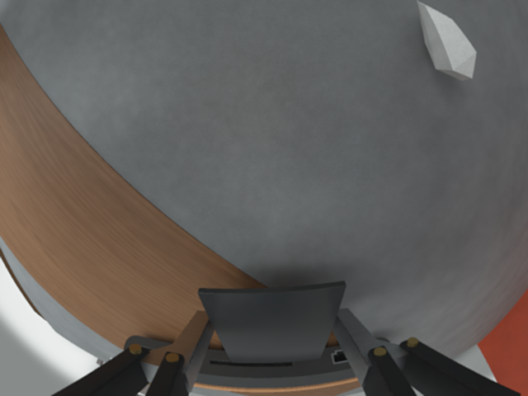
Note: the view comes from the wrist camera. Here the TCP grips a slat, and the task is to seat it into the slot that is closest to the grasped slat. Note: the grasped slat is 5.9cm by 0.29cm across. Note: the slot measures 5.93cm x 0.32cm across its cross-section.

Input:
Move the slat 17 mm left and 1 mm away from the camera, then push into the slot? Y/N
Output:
No. Swing the slat's rear end 4° right, pivoting on its leading end. Then make that move, and guide it straight in.
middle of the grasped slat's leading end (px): (276, 360)
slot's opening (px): (251, 364)
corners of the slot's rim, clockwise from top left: (210, 359), (292, 361), (292, 365), (210, 363)
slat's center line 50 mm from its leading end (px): (274, 328)
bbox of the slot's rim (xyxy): [210, 359, 292, 365]
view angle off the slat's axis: 20°
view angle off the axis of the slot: 20°
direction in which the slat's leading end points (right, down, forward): [0.06, 0.90, 0.43]
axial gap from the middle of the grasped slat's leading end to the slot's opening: 11 mm
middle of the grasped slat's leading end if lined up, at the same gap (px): (250, 359)
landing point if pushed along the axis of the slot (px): (275, 365)
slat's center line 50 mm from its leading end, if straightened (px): (280, 326)
